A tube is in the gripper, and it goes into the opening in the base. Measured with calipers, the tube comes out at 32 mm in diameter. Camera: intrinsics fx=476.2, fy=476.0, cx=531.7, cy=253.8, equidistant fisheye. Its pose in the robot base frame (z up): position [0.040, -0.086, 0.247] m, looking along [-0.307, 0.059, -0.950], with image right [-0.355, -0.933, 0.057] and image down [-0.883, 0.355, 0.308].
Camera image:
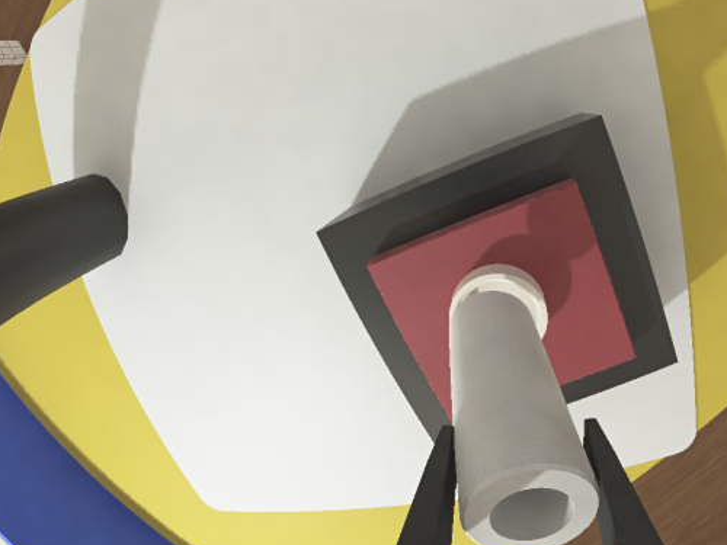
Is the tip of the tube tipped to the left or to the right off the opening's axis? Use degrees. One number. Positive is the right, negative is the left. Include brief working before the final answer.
Tip at (491, 329)
50 mm back along its center line: (509, 412)
If it were straight, that would be at (488, 409)
The difference has a component of 20.6 px to the right
At about 3.55 px/mm, that's 20.6 / 3.55 = 5.8 mm
Its rear end leans asin(5.8 / 50) = 7° that way, so its tip points to the left
So: -7
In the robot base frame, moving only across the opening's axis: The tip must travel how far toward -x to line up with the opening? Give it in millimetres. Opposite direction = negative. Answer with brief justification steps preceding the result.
Move to the right ≈ 2.5 mm, along [-0.41, -0.91, 0.00]
Move further from the camera ≈ 4.9 mm, along [-0.91, 0.41, 0.00]
x: 2.5 × -0.41 + 4.9 × -0.91 = -5.5 mm
So: 5.5
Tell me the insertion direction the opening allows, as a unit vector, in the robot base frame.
[0.00, 0.00, -1.00]
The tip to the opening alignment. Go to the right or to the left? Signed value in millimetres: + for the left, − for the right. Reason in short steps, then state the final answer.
Tip at (491, 329), opening at (498, 319)
Gap along the axis ≈ 18.7 mm
Pushed straight in, it lands at (492, 308)
Its miss has a component of 5.9 px to the left
Scale that way ≈ 2.43 px/mm
Offset = 5.9 / 2.43 = 2.4 mm
So: -2.4
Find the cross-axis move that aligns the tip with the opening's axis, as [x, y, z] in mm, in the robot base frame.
[-5.5, -0.2, 0.0]
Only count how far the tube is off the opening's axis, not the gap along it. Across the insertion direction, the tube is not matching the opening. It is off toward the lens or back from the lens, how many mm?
Toward the lens, 4.9 mm.
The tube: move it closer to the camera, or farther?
Farther
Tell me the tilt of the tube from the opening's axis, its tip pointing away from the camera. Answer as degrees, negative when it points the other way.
-1
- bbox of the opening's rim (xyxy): [458, 283, 537, 354]
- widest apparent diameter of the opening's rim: 79 px
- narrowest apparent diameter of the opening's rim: 70 px
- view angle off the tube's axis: 29°
